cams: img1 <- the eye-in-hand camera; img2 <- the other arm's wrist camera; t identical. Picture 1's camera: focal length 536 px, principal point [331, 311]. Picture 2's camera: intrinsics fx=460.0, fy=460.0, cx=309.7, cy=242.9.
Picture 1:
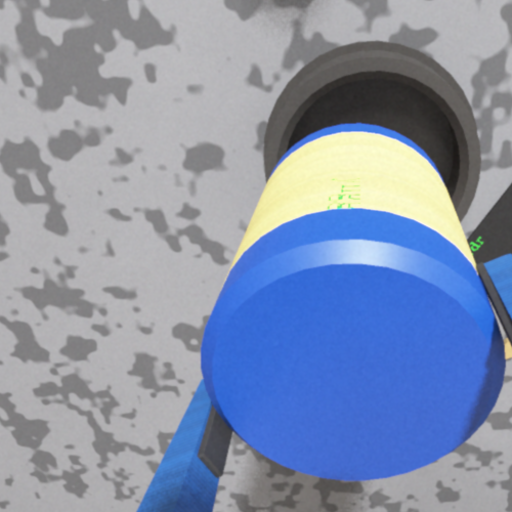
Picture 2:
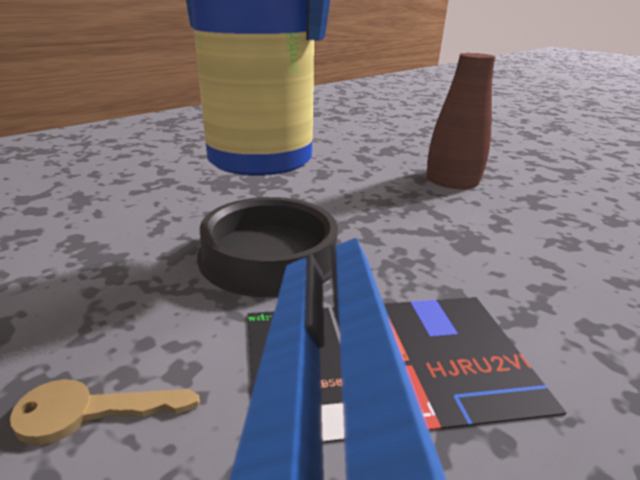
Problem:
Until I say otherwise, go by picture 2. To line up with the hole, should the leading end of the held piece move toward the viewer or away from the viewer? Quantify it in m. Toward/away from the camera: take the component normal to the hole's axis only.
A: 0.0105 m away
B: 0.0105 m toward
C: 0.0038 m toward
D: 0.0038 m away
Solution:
C
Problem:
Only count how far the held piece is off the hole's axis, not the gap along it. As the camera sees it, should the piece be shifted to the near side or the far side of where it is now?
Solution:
the near side
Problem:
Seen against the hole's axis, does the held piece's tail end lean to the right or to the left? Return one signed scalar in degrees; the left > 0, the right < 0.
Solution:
1
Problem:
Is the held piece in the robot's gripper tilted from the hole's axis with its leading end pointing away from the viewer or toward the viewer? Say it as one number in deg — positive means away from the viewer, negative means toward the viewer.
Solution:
-1
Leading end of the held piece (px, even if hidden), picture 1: [354, 215]
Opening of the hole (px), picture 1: [372, 174]
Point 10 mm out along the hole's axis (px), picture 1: [373, 187]
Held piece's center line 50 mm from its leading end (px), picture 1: [351, 351]
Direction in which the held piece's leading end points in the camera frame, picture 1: [0.04, -0.54, 0.84]
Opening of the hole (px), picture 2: [269, 224]
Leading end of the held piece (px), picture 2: [260, 159]
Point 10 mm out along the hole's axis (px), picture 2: [269, 202]
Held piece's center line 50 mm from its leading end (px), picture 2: [254, 16]
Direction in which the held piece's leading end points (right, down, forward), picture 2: [-0.01, 0.87, 0.48]
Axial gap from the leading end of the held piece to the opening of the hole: 0.0267 m
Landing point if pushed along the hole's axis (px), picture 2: [261, 220]
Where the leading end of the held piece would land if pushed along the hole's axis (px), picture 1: [353, 176]
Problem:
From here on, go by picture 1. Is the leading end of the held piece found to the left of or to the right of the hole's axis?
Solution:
Left
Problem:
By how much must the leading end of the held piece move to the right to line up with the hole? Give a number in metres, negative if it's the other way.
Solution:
0.0050
